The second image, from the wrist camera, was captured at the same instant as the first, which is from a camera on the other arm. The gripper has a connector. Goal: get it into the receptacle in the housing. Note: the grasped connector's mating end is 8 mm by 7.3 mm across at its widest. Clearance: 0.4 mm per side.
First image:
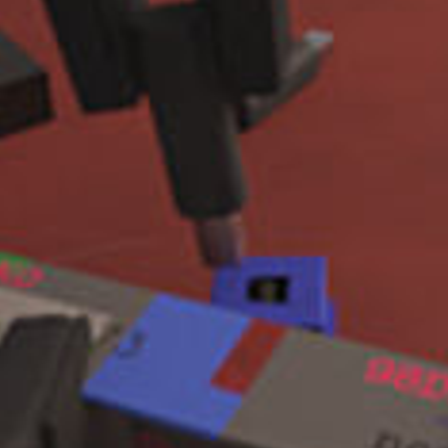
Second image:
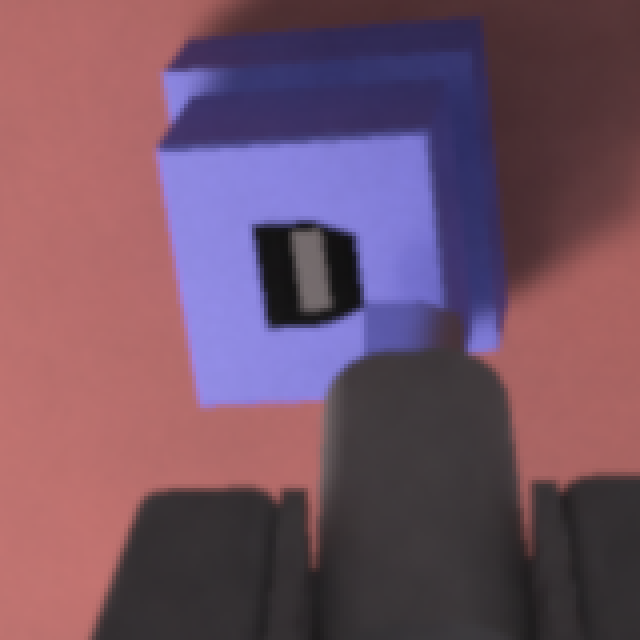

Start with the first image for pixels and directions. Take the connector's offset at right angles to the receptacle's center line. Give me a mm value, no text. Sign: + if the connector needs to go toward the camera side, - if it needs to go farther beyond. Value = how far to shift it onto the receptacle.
5.8

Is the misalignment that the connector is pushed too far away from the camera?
Yes

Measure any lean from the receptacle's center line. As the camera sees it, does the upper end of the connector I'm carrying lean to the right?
No

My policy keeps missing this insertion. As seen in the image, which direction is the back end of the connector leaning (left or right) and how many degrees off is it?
Left, 7.3 degrees

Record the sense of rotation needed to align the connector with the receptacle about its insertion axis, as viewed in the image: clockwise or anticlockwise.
anticlockwise

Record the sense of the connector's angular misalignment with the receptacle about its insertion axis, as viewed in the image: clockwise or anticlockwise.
clockwise

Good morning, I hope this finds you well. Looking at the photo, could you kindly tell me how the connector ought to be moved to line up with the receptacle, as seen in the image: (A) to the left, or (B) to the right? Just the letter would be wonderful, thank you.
B
